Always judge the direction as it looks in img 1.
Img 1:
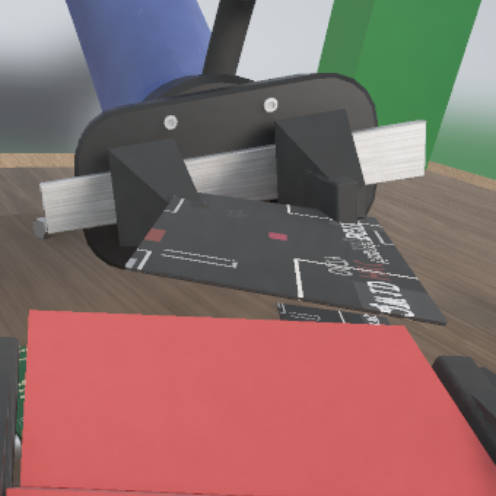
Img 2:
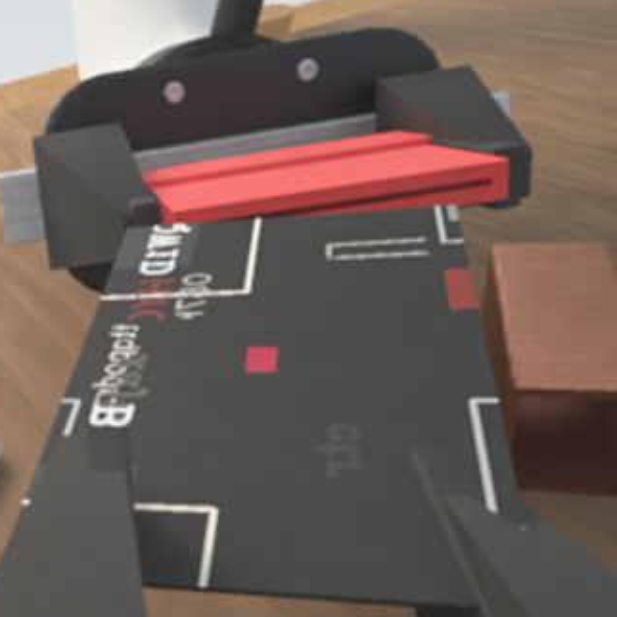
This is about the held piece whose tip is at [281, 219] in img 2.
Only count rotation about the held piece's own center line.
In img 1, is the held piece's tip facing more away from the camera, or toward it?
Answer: toward

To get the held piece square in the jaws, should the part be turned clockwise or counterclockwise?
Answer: counterclockwise

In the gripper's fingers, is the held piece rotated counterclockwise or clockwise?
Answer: clockwise
